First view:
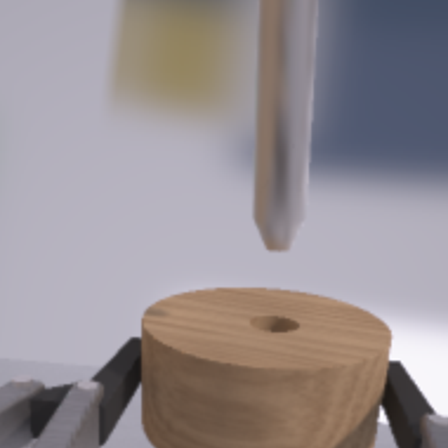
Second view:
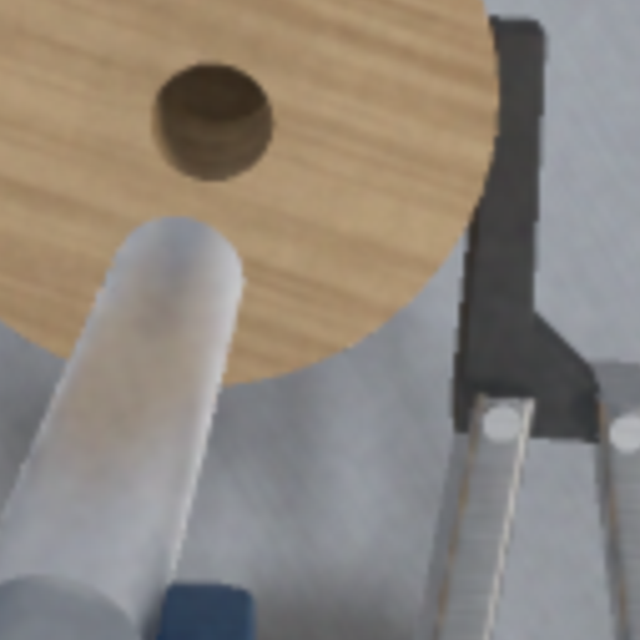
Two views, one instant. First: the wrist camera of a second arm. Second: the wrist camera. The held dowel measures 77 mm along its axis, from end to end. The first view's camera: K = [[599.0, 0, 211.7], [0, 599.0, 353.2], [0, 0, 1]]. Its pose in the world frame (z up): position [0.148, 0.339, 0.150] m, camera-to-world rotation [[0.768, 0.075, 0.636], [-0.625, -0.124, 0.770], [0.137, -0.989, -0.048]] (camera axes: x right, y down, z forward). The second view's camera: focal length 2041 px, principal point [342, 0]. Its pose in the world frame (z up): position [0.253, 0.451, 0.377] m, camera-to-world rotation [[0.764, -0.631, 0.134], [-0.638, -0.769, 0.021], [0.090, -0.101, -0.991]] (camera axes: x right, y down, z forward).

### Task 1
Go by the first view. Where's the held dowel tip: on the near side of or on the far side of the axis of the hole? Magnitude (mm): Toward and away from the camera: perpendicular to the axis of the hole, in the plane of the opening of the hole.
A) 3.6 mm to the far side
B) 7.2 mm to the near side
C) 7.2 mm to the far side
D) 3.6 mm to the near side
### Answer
B
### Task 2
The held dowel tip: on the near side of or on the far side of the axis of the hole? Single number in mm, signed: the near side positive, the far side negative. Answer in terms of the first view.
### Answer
+7.2
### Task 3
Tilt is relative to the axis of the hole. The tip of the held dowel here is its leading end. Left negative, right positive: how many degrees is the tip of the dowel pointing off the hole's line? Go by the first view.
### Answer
2.6°
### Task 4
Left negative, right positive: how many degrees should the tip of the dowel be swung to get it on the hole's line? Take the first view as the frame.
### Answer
-2.6°
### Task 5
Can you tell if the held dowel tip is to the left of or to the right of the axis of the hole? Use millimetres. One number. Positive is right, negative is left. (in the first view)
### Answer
-0.7
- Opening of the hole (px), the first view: [274, 323]
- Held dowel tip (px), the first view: [278, 249]
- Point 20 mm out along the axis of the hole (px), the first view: [280, 250]
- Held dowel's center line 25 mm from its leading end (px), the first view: [282, 141]
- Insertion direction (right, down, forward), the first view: [-0.04, 0.93, 0.37]
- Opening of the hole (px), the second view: [211, 122]
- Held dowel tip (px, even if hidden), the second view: [185, 252]
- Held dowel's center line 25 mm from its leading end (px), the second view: [153, 350]
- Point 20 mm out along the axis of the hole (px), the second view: [200, 179]
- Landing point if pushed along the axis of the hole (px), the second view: [199, 184]
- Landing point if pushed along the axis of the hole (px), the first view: [270, 332]
